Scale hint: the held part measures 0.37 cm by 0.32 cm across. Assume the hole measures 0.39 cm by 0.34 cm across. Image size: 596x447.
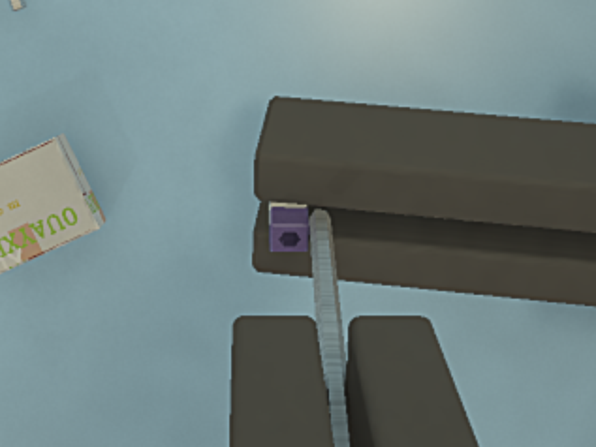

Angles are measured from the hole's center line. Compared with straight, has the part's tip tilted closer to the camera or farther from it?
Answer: Farther from the camera.

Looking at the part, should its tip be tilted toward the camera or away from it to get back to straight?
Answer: toward

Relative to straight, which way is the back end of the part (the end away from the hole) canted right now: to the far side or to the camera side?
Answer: Camera side

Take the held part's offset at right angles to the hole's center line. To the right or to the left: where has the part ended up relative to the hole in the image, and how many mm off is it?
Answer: To the right, 6 mm

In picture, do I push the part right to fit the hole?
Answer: No

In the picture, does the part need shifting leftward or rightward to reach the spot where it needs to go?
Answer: It needs shifting leftward.

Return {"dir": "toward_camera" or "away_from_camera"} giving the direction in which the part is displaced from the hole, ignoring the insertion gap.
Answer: {"dir": "toward_camera"}

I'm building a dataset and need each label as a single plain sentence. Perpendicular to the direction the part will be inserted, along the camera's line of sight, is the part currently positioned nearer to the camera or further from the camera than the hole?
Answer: It is positioned nearer to the camera.

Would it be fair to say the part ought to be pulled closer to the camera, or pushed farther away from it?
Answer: pushed
